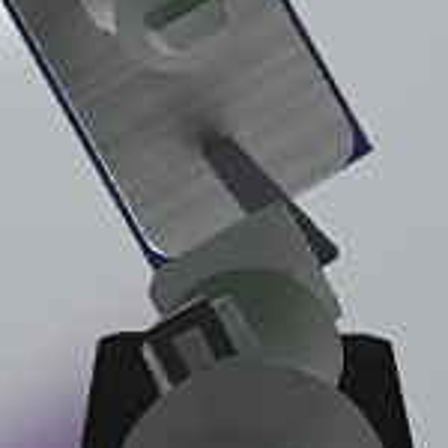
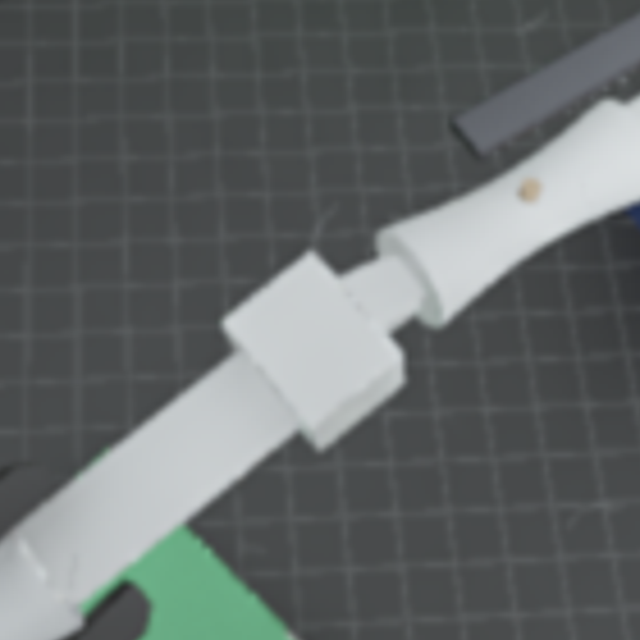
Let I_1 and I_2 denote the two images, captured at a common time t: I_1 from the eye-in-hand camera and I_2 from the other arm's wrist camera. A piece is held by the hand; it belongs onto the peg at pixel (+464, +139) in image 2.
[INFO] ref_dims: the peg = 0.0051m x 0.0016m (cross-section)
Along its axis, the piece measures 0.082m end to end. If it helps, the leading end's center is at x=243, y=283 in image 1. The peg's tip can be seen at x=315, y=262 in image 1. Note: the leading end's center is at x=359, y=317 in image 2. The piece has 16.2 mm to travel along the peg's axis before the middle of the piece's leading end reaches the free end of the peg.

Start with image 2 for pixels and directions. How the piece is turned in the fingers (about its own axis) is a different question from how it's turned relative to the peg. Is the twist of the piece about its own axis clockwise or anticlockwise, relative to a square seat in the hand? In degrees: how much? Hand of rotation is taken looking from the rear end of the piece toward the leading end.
Anticlockwise, 29.0°
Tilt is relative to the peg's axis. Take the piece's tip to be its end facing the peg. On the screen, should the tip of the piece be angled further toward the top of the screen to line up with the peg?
No
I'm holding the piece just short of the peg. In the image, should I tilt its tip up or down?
Down
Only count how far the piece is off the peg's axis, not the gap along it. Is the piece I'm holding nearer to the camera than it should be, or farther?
It's farther than it should be.
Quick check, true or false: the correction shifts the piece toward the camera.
True
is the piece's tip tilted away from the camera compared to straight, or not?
no
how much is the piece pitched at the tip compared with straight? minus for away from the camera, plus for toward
+8.4°
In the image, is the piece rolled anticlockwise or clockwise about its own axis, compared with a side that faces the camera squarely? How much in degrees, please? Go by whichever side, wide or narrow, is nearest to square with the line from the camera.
Anticlockwise, 15.1°
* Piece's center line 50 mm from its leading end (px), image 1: x=247, y=415
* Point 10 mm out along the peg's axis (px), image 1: x=339, y=289
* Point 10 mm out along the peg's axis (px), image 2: x=376, y=190
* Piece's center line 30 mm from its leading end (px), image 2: x=96, y=526
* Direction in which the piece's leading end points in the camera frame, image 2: [0.78, -0.61, 0.14]
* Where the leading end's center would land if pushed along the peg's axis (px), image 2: x=499, y=232
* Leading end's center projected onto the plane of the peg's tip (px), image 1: x=216, y=239
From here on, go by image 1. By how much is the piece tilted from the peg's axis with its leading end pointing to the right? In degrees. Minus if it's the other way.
9.1
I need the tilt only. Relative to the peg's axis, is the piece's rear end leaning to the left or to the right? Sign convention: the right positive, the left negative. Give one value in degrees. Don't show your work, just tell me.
-9.1
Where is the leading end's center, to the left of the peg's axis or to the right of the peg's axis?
Left
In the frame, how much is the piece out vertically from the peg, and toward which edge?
2 mm, toward the top edge
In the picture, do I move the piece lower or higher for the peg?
Move it lower in the picture.
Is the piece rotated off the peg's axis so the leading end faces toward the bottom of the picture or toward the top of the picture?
Down
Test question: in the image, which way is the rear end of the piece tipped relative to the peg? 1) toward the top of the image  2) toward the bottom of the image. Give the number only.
1
